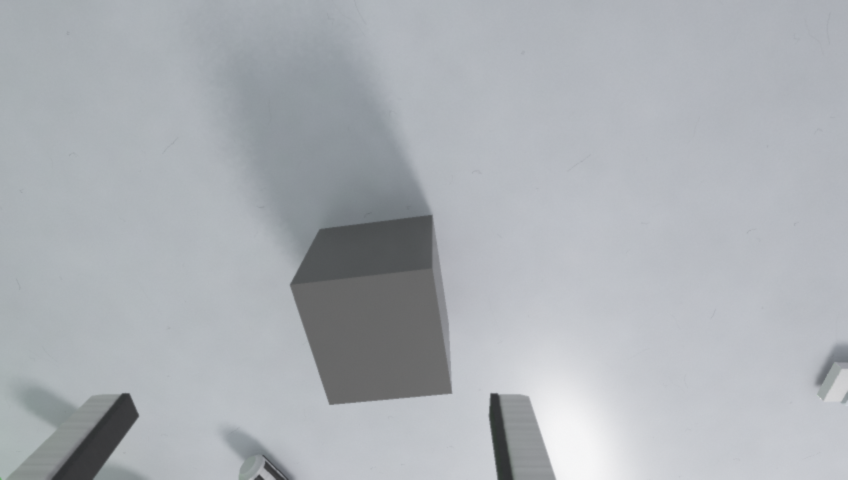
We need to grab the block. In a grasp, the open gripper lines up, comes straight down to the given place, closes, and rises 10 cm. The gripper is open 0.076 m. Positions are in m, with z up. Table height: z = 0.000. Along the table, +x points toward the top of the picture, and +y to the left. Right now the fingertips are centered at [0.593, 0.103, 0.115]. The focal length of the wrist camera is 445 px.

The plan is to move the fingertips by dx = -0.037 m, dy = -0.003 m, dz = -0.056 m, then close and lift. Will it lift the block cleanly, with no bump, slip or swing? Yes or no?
No
